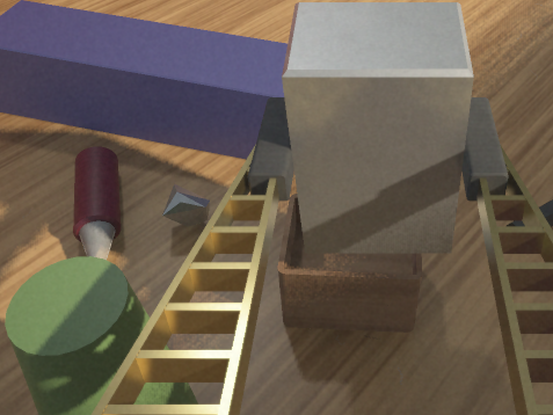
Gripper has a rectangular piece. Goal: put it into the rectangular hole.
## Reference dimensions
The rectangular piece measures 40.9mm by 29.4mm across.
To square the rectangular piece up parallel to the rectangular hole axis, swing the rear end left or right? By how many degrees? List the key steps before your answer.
Bottom at (378, 215)
50 mm back along its center line: (377, 84)
If it were straight, that would be at (387, 81)
The difference has a component of 9.2 px left
At about 4.07 px/mm, that's 9.2 / 4.07 = 2.3 mm
Its rear end leans asin(2.3 / 50) = 3° that way, so its bottom points right
Final answer: 3 degrees right
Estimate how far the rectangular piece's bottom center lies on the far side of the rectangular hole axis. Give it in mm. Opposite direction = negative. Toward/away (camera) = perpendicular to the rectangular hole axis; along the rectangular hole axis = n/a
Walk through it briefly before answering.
Bottom at (378, 215), rectangular hole at (352, 234)
Gap along the axis ≈ 18.1 mm
Pushed straight in, it lands at (375, 252)
Its miss has a component of 17.7 px toward the camera
Scale that way ≈ 2.48 px/mm
Offset = 17.7 / 2.48 = 7.1 mm
Final answer: -7.1
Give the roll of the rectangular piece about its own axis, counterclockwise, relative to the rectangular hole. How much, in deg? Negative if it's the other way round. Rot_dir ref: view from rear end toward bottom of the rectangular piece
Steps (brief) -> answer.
Across its bottom, its midline runs from (313, 215) to (442, 215)
Matched to the rectangular hole, that would run from (313, 214) to (442, 216)
So it's rolled about 1° counterclockwise
Final answer: 1
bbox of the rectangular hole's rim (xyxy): [283, 197, 416, 274]
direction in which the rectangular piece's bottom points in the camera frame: [0.00, 0.74, 0.67]
